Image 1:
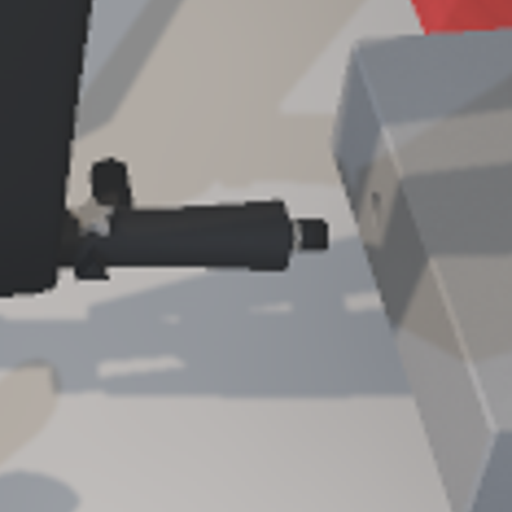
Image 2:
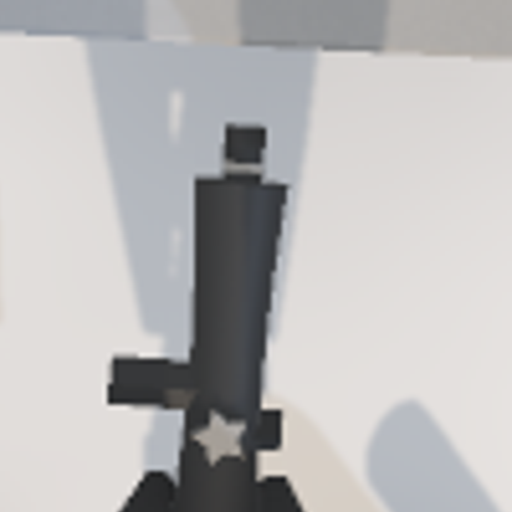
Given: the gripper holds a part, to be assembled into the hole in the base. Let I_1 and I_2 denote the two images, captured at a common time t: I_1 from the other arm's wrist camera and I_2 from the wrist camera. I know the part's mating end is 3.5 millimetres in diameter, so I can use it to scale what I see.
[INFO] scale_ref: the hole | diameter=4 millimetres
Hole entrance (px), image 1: (376, 209)
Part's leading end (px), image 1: (324, 235)
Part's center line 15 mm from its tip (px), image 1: (191, 236)
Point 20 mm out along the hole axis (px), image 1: (201, 220)
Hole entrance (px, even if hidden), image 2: (200, 39)
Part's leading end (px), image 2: (246, 125)
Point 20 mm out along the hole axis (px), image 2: (190, 267)
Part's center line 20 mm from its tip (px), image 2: (227, 354)
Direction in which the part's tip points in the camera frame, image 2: [0.08, -0.99, -0.11]
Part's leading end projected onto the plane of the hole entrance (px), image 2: (250, 42)
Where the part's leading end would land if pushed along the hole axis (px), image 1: (388, 231)
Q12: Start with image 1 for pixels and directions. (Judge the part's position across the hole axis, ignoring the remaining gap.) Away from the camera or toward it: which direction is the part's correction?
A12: Away from the camera.
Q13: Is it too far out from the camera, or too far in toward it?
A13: Too far in toward the camera, 4 mm.
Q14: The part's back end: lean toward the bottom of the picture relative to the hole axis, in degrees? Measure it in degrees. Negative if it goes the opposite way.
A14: -3.0
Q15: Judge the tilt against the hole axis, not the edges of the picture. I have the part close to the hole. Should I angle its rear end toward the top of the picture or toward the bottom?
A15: Bottom
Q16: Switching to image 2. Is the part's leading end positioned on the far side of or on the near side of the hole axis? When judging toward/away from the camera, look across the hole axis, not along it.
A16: Near side
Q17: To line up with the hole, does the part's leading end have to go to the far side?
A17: Yes
